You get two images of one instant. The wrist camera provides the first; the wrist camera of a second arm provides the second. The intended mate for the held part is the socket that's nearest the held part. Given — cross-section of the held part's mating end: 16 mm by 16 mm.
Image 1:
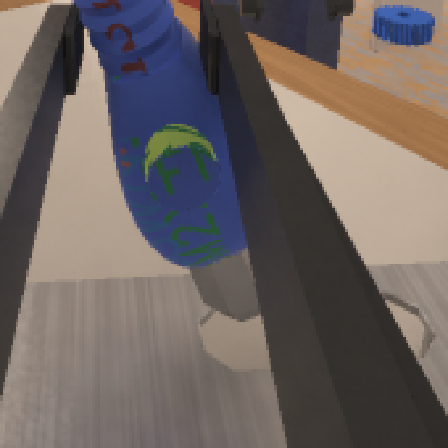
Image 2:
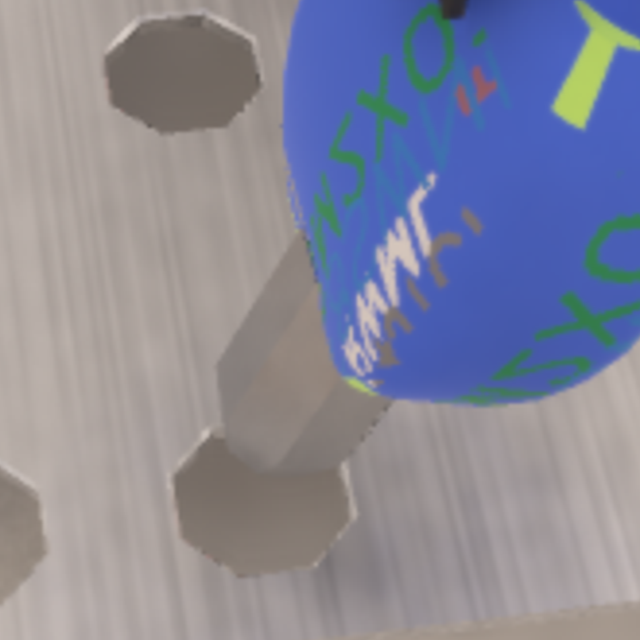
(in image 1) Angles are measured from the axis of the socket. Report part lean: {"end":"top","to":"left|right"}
{"end":"top","to":"left"}
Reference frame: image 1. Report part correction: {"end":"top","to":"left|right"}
{"end":"top","to":"right"}
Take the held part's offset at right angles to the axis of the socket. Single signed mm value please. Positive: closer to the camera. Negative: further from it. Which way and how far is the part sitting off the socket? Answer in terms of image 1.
1.2
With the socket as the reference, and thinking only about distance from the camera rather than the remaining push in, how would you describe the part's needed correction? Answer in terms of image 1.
Further from the camera
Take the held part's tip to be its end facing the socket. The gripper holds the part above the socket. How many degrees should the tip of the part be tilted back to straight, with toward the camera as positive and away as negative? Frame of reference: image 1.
+8.5°
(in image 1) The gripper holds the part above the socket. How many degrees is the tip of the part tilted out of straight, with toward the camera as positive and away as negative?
-8.5°
